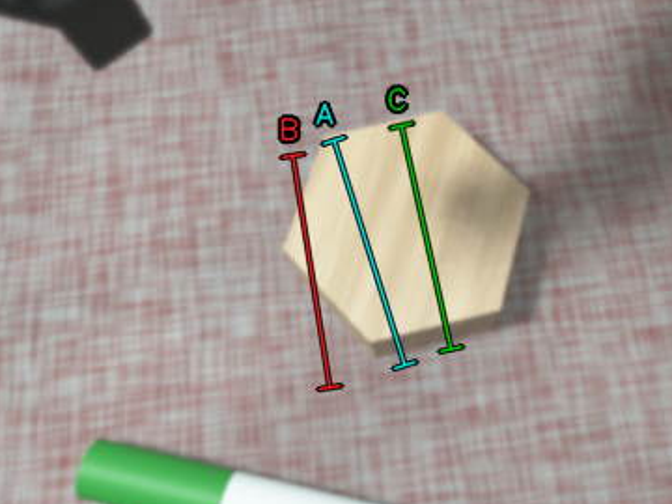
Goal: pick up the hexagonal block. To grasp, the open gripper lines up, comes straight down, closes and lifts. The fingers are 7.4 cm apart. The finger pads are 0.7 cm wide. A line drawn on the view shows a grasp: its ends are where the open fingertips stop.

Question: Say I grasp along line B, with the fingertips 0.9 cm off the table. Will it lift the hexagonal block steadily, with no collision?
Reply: No.
